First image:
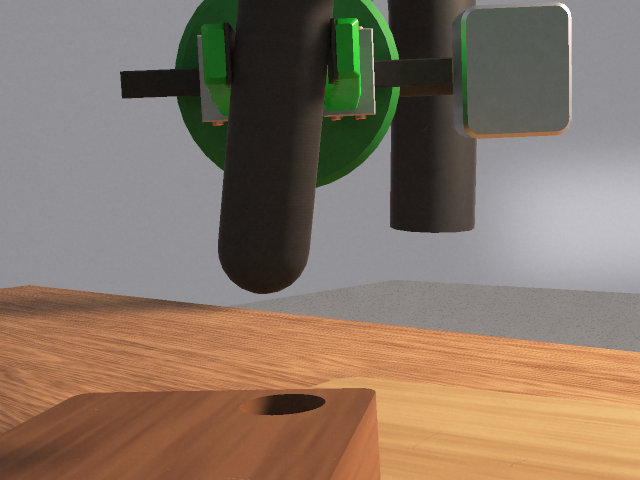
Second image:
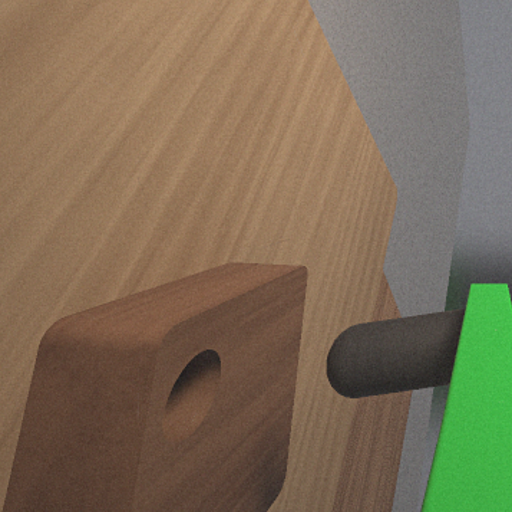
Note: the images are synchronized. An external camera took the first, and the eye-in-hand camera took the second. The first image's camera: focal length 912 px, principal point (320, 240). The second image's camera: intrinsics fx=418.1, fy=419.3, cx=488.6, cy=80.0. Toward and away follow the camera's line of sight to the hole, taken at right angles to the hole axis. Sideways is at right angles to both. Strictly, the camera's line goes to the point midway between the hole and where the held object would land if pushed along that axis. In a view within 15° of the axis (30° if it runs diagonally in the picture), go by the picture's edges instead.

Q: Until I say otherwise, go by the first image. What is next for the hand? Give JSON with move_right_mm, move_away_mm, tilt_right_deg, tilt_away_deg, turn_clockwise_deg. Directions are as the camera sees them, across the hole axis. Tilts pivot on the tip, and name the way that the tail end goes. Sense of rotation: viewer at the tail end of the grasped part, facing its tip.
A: {"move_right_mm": 3.6, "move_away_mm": 19.4, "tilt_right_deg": -9, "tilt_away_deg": 5, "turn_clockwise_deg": 0}
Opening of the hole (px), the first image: (282, 404)
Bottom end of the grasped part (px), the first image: (259, 292)
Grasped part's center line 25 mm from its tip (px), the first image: (269, 179)
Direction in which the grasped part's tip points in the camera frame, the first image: [-0.10, 0.99, 0.13]
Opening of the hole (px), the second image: (194, 393)
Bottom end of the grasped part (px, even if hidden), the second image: (329, 363)
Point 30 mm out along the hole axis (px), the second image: (297, 401)
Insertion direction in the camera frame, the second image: [-1.00, -0.02, 0.07]
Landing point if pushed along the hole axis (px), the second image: (240, 357)
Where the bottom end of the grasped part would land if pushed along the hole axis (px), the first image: (268, 425)
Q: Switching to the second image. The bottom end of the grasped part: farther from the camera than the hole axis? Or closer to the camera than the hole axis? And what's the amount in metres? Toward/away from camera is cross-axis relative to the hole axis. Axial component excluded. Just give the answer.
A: 0.0173 m farther
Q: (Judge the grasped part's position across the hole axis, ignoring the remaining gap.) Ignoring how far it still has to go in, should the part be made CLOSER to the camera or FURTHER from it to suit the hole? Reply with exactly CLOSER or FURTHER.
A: CLOSER
